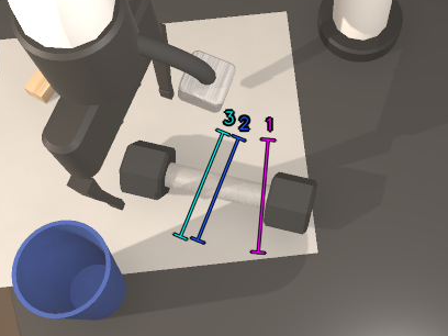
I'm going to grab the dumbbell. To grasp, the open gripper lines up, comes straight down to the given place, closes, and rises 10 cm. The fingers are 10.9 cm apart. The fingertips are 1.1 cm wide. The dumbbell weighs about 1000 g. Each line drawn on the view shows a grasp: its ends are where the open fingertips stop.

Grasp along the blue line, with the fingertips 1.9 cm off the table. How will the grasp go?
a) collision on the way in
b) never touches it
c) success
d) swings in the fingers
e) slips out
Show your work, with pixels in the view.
Open fingertips: (197, 240) and (238, 138)
Way in: clear.
The fingers overlap it by 1.7 cm from their tips.
Width at the pads: 2.4 cm
Once gripped, the pads press on it about 5° from head-on.
Weight: about 1000 g
Center of mass: (218, 186), 0.0 cm horizontally from the middle of where it's gripped
The pads can hold that.
Answer: c
